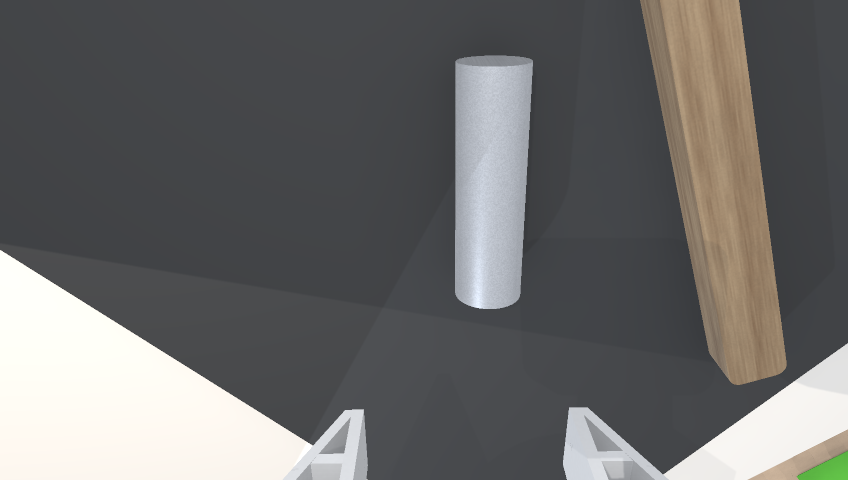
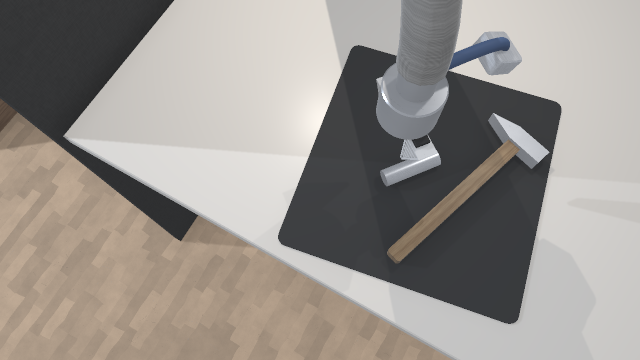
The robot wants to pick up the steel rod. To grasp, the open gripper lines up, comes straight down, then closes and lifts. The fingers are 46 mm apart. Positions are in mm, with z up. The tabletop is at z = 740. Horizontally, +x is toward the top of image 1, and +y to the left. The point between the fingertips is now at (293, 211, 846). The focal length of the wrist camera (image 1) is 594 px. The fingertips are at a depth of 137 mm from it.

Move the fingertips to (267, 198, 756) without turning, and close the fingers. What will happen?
The fingers miss it, and close on air.

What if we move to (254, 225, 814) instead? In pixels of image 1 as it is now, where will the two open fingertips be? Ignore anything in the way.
(334, 460) and (484, 459)

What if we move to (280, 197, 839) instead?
(425, 455) and (609, 453)

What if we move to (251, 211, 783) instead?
(386, 398) and (515, 397)

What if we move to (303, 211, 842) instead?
(365, 388) and (565, 386)

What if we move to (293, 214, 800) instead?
(370, 328) and (523, 326)
